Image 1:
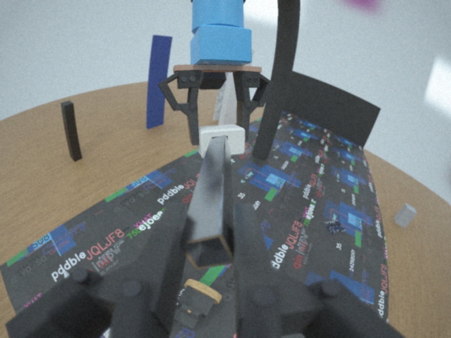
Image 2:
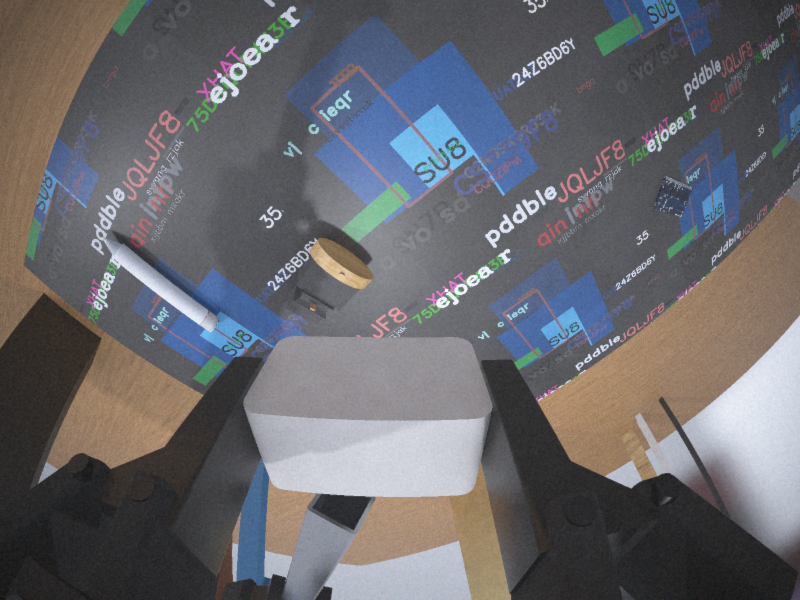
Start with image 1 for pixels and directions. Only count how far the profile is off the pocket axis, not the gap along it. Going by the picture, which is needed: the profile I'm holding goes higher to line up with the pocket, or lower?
lower

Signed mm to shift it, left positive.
-5.1 mm

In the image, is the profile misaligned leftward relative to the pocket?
Yes

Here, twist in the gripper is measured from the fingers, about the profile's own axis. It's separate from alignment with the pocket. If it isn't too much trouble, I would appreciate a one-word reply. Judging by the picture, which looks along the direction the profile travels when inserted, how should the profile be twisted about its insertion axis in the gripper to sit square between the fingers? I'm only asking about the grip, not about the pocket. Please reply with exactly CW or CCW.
CW

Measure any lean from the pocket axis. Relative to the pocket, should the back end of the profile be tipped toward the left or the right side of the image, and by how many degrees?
Toward the right side, 19 degrees

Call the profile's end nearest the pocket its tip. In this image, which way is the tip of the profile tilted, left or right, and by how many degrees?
Right, 19 degrees

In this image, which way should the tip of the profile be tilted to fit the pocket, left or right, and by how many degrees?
Left, 19 degrees

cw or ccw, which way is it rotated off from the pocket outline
ccw

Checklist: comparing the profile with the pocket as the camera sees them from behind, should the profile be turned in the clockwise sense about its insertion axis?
Yes

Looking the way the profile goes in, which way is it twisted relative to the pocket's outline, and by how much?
Counterclockwise, 19°
